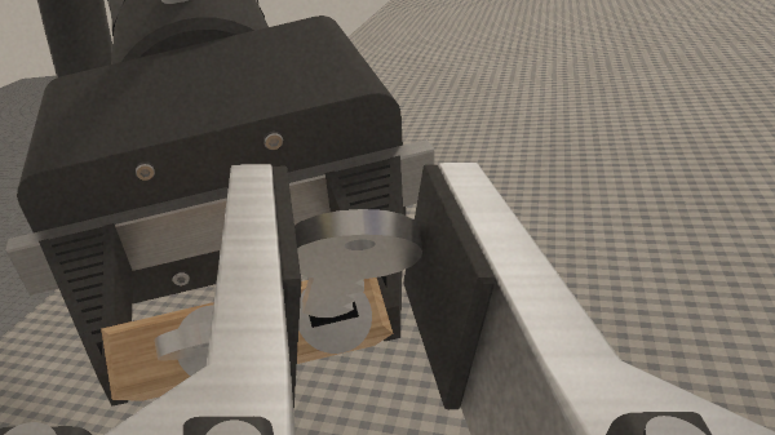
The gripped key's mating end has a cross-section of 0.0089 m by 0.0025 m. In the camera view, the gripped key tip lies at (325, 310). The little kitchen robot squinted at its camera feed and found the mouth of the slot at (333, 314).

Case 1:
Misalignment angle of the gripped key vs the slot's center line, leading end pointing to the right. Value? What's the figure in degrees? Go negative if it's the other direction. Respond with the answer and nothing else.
-4
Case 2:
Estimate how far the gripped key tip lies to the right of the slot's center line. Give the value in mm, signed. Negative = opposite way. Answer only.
-1.9
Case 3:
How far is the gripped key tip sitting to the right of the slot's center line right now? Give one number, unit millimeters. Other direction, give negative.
-1.9
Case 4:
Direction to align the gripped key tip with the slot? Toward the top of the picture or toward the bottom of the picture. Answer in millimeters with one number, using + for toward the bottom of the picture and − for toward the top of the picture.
-0.1
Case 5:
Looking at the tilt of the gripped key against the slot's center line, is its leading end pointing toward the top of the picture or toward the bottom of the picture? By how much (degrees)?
7° down
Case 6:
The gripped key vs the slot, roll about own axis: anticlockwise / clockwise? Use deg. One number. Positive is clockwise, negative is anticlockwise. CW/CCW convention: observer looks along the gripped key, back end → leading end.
12
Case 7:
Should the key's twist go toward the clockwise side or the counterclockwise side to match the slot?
counterclockwise
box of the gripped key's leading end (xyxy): [317, 304, 332, 317]
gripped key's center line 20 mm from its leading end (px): (339, 277)
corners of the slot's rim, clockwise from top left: (307, 312), (355, 301), (359, 316), (311, 328)
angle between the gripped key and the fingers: 58°
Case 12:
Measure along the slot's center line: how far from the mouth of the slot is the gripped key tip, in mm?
Can't tell exactly from nearly end-on: roughly 2 to 16 mm. A look from the side would help.
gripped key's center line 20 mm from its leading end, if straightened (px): (332, 293)
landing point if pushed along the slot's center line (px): (323, 315)
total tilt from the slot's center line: 8°
